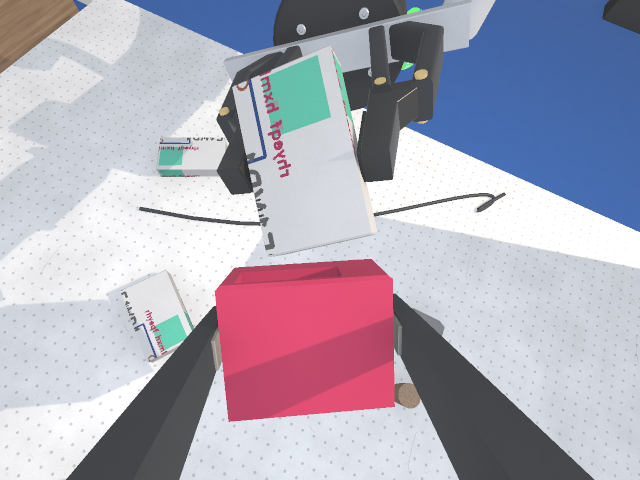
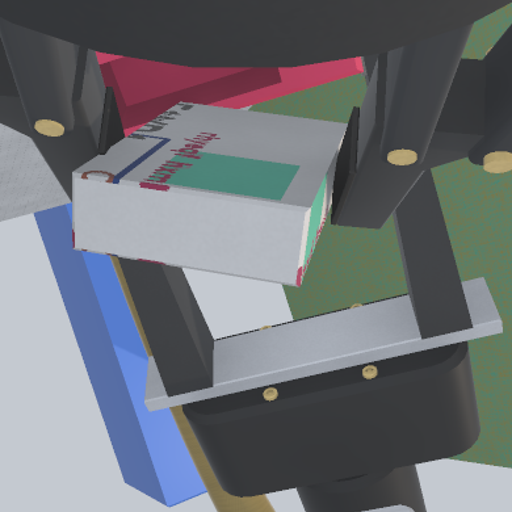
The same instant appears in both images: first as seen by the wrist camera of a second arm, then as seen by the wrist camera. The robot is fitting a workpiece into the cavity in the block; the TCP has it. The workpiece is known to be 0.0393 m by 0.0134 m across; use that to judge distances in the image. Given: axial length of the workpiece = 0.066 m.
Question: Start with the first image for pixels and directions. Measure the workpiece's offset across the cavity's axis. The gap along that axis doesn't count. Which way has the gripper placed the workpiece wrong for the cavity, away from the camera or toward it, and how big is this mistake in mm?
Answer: Toward the camera, 15.7 mm.

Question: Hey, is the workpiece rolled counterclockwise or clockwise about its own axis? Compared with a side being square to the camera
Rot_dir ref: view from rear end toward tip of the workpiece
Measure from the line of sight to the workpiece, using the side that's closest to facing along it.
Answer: clockwise

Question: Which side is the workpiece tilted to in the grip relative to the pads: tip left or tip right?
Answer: right

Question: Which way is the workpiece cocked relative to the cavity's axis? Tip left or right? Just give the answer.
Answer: right

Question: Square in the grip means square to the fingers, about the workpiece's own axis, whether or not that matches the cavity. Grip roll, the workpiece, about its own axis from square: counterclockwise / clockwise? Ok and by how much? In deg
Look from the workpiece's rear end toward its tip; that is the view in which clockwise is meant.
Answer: 1° clockwise

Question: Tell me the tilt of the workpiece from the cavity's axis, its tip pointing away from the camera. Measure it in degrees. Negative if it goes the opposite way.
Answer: -12

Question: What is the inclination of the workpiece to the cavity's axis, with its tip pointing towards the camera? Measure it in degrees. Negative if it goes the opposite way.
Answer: 12

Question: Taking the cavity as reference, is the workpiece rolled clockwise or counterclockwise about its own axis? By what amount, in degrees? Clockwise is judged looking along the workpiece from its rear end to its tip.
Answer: 21° clockwise

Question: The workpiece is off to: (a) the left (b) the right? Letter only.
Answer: b

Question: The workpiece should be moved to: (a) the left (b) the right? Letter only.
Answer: a
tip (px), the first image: (322, 245)
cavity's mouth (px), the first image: (289, 274)
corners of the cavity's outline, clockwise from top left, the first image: (241, 272), (337, 266), (342, 276), (233, 283)
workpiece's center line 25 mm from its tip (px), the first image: (308, 179)
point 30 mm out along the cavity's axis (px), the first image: (284, 202)
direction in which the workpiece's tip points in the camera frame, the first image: [0.21, 0.98, -0.04]
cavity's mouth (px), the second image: (187, 74)
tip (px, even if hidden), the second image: (260, 141)
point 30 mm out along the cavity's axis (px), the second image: (178, 119)
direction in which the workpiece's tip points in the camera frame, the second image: [0.23, -0.44, 0.87]
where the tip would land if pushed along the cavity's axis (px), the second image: (260, 119)
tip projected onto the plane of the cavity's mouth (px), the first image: (324, 282)
